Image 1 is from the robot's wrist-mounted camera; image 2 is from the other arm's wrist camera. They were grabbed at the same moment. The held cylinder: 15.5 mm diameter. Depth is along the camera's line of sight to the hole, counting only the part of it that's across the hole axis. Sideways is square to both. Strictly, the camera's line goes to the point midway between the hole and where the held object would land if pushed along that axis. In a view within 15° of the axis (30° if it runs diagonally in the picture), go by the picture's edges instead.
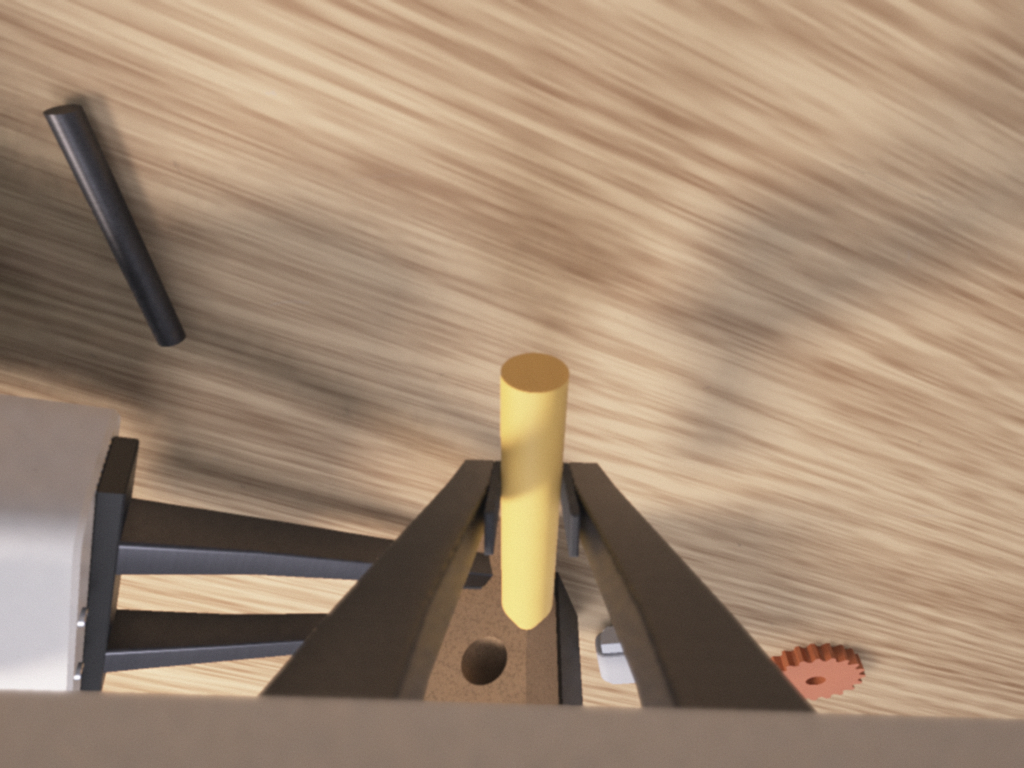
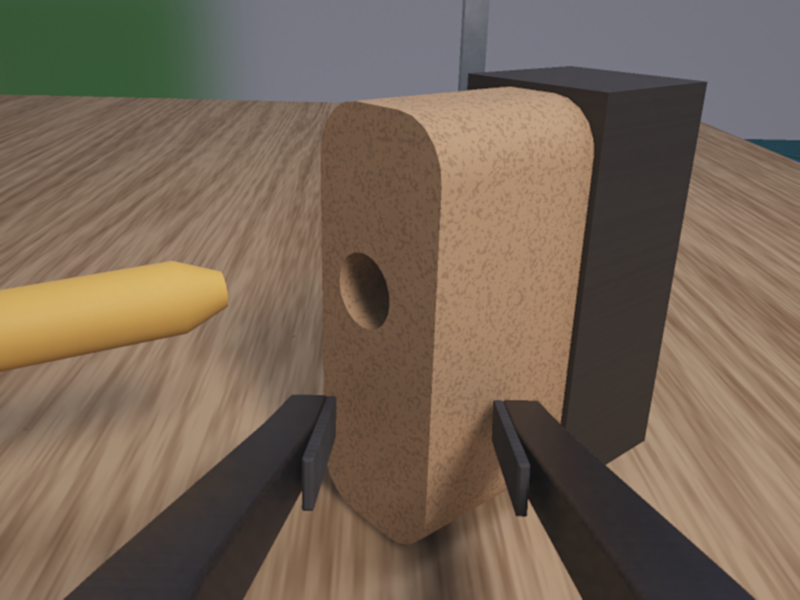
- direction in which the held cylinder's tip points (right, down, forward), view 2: [0.91, -0.19, 0.36]
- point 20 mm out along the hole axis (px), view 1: (464, 631)
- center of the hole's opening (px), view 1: (484, 660)
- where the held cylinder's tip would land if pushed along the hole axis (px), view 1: (543, 649)
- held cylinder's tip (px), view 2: (223, 289)
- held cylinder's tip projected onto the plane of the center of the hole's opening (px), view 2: (306, 268)
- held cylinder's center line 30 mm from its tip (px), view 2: (73, 317)

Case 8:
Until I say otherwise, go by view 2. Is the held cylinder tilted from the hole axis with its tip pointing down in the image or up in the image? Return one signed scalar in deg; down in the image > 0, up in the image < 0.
+3.9

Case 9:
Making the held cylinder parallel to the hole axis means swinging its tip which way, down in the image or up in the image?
up
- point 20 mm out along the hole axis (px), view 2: (283, 314)

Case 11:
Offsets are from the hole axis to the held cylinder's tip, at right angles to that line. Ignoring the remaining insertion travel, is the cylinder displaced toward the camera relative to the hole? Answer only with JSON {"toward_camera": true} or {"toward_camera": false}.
{"toward_camera": false}

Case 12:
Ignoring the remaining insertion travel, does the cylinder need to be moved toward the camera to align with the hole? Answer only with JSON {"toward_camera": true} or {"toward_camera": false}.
{"toward_camera": true}
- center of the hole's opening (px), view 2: (363, 291)

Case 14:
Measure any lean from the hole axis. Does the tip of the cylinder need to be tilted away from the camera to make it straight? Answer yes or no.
yes

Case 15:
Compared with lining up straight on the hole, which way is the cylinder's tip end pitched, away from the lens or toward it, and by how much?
Toward the lens, 16.9°
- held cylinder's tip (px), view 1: (526, 618)
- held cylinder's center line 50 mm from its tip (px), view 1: (530, 510)

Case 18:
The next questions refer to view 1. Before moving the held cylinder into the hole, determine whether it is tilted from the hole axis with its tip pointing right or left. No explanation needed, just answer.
left

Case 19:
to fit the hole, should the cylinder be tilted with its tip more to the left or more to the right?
right
